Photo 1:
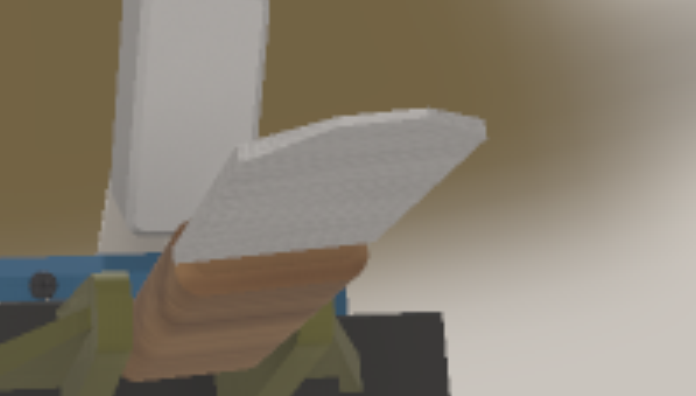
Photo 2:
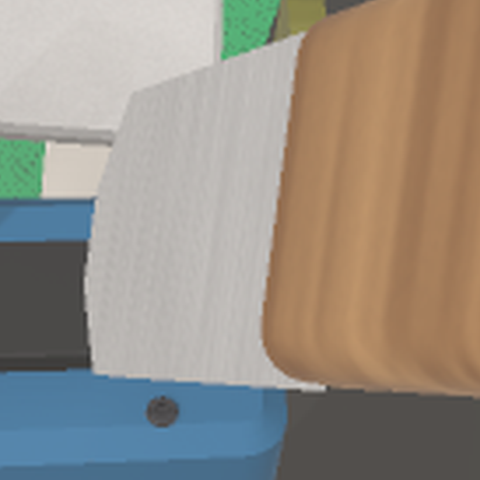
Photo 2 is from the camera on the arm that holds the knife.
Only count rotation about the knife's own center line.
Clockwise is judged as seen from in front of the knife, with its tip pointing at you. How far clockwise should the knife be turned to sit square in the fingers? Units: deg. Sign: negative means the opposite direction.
4

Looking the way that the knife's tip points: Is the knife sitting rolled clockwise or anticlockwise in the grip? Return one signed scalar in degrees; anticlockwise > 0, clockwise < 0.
-4

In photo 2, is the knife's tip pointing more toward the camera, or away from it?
away
